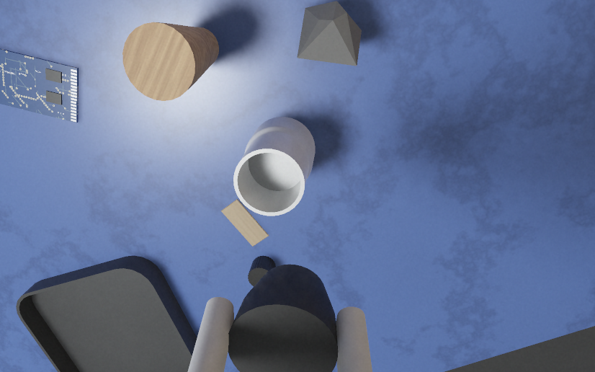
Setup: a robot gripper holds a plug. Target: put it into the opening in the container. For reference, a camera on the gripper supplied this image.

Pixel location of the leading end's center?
[291, 293]

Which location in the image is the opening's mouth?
[268, 183]

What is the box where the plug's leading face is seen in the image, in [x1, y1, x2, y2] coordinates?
[258, 264, 325, 320]

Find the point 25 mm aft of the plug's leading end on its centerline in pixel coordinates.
[283, 339]

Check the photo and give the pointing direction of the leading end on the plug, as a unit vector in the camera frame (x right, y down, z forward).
[0.13, -0.44, 0.89]

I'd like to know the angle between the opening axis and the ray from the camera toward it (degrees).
23.5 degrees

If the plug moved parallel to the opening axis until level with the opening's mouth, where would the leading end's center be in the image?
[308, 202]

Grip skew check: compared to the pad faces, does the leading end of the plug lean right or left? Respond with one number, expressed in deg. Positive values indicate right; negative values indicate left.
4.3

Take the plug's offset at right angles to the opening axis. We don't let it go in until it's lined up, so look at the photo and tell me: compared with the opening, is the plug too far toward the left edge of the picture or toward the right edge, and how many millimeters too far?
Toward the right edge, 23 mm

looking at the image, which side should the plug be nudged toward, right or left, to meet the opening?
left

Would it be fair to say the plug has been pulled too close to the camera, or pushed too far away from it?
pushed

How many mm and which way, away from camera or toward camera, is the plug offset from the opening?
4 mm away from the camera.

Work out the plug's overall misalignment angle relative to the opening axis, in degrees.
0.0 degrees
